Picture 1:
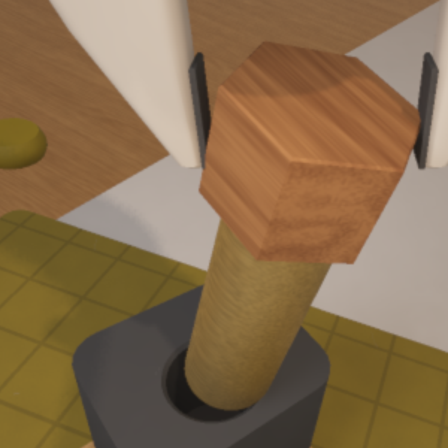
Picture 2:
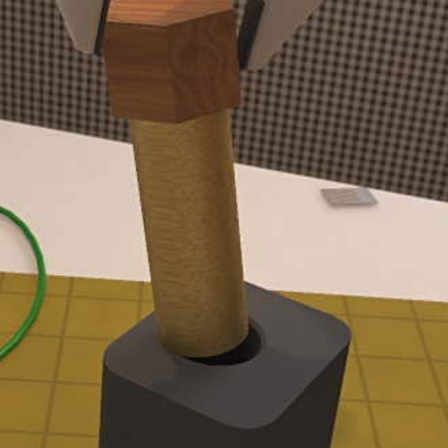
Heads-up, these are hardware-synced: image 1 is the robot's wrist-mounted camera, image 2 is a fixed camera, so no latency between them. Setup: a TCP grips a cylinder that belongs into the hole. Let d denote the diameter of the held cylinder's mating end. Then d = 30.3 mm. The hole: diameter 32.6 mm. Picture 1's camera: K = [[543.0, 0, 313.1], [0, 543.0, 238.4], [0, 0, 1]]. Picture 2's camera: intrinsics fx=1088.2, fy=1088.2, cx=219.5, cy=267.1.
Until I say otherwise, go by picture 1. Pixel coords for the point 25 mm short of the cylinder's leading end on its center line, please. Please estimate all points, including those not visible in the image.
x=244, y=329
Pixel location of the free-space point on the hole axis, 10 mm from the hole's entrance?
x=215, y=358
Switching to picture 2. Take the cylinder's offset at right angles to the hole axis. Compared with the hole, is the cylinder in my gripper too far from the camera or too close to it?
It's too close to the camera.
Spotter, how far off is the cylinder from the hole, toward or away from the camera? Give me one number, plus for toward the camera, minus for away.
+3 mm
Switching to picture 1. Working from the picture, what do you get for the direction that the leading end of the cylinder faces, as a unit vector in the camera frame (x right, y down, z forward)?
[-0.29, 0.64, 0.71]
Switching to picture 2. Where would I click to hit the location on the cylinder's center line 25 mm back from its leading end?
x=196, y=266
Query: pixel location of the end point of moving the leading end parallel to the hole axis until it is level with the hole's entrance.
x=202, y=339
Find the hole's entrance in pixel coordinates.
x=214, y=334
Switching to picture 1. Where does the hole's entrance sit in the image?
x=214, y=375
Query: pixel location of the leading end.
x=229, y=367
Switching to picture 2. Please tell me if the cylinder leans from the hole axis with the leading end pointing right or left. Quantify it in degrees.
10.6° right
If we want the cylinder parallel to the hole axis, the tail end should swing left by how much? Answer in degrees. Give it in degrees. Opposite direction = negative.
-10.6
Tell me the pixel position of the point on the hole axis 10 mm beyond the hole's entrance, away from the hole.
x=217, y=310
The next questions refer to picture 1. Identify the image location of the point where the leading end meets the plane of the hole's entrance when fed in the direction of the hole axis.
x=229, y=372
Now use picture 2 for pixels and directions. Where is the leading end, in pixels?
x=203, y=332
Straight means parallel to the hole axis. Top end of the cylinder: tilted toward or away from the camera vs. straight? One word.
away
